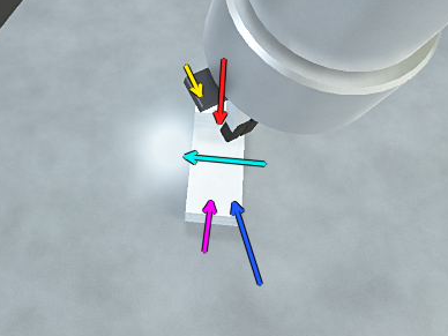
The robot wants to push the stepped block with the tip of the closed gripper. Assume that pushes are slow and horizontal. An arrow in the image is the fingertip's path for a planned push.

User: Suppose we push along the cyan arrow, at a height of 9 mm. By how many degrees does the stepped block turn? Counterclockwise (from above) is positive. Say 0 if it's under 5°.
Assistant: -52

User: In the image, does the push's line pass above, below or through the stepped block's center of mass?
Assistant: Below it

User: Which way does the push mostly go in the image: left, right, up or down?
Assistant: left
